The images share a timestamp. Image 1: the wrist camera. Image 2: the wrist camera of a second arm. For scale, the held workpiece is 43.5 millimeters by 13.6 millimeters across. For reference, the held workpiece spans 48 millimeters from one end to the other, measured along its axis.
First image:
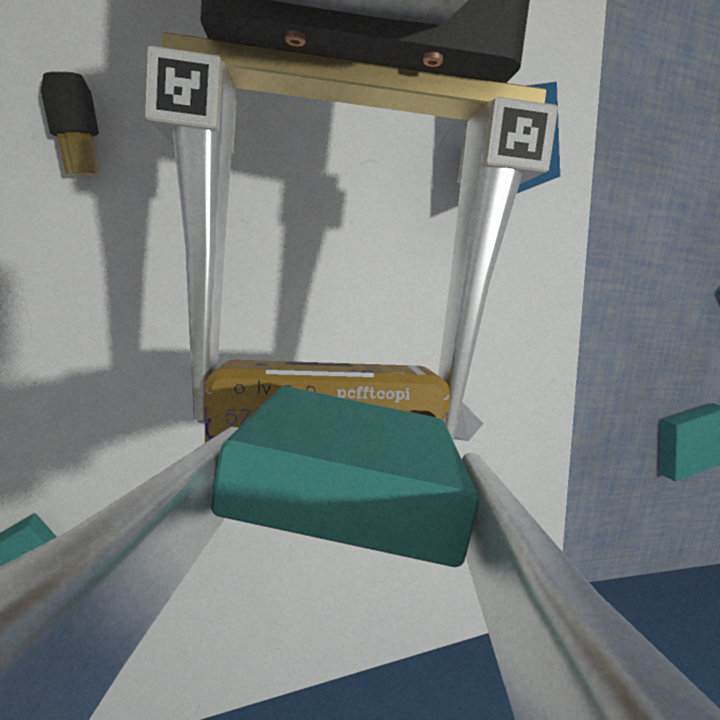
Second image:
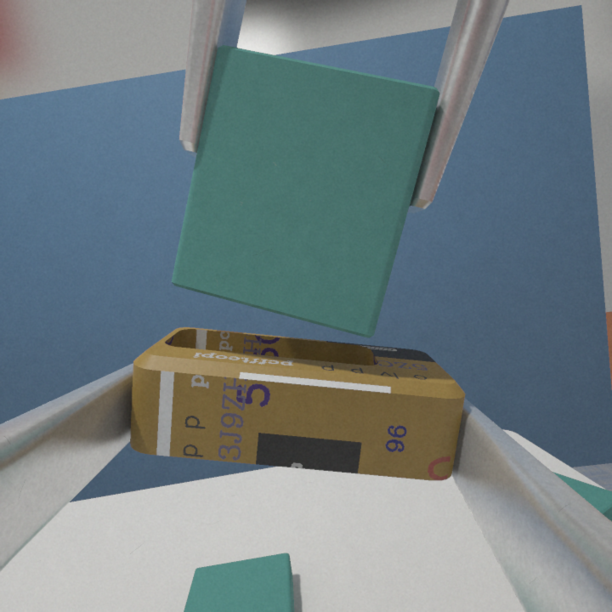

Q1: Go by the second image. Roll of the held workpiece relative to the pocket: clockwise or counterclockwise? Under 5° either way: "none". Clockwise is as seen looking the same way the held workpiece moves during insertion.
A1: Clockwise
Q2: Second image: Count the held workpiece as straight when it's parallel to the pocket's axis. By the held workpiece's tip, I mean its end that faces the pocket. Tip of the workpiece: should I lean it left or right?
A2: Right.
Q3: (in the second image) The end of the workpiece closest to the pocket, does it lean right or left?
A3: It leans left.
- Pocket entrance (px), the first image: [352, 440]
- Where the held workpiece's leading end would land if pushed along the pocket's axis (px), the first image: [354, 416]
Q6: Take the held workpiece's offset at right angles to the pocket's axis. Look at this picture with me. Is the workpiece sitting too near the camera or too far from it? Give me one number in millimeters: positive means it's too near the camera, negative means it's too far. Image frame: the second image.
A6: +6.7 mm
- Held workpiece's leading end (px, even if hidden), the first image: [357, 426]
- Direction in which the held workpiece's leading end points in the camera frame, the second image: [-0.24, 0.96, 0.15]
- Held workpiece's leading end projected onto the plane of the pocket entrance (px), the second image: [270, 353]
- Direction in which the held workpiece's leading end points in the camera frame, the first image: [0.05, -0.14, 0.99]
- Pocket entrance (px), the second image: [273, 345]
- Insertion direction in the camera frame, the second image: [-0.10, 0.98, 0.16]
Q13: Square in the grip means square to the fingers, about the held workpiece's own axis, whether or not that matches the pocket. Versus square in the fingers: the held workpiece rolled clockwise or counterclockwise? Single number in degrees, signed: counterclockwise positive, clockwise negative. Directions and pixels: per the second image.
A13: -6.0
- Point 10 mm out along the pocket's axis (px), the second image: [277, 304]
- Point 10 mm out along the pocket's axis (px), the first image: [355, 451]
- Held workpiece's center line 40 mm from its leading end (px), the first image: [346, 487]
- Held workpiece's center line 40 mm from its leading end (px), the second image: [319, 119]
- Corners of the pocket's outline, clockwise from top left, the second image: [159, 345], [183, 327], [368, 346], [381, 367]
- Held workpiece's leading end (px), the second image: [274, 307]
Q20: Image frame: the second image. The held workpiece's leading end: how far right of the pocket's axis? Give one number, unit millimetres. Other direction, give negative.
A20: -0.6
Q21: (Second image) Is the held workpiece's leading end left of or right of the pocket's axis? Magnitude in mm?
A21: Left, 0.6 mm
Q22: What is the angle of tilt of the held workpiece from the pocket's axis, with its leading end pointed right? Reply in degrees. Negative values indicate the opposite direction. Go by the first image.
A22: 7.6
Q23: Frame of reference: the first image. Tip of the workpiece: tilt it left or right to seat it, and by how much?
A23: Left by 7.6°
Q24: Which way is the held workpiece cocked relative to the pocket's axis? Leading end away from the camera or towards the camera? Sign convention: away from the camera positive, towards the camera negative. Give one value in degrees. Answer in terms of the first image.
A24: 2.1
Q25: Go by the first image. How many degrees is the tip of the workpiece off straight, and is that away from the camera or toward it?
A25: 2.1°, away from the camera
